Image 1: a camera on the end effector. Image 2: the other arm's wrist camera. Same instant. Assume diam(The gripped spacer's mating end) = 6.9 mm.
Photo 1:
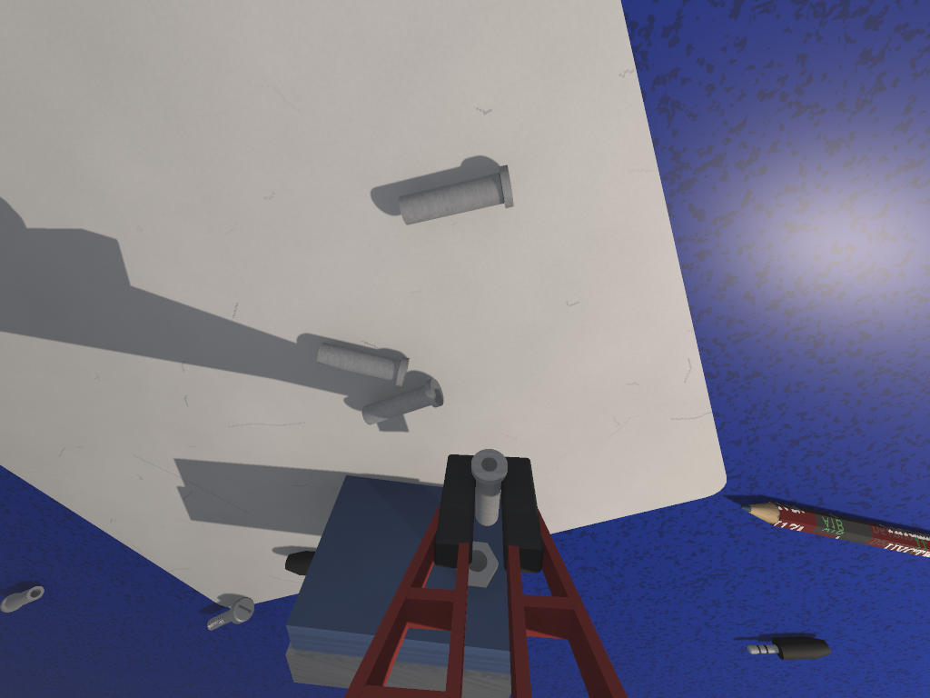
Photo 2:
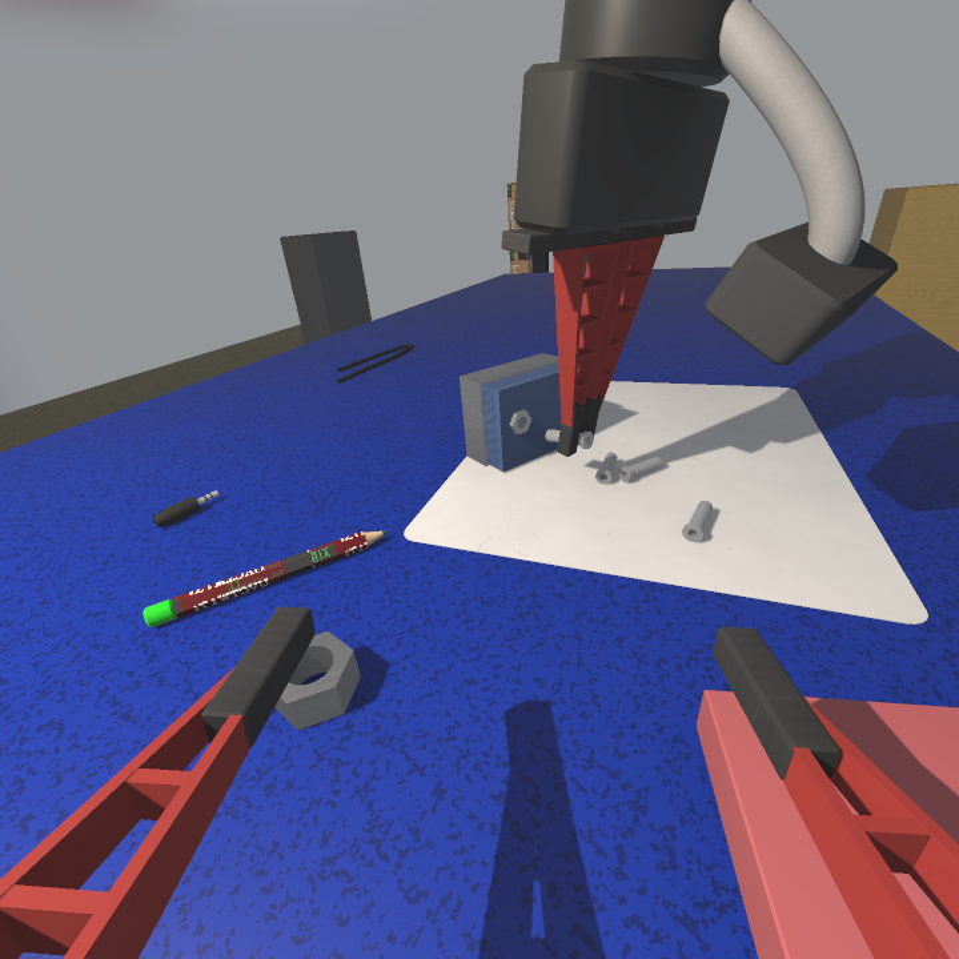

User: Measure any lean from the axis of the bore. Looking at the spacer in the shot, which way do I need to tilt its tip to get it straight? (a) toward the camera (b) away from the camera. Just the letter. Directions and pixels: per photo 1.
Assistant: a
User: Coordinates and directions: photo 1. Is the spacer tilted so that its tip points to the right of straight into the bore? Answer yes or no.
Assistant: yes
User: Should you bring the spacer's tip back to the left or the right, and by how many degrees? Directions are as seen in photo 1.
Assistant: The left, 5°
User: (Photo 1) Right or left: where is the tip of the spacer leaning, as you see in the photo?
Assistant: right
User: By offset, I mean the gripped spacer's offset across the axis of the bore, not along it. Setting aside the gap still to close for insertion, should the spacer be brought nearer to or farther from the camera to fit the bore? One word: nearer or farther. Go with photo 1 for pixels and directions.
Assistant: nearer
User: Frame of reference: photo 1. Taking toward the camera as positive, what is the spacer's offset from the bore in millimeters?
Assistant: -0.9 mm
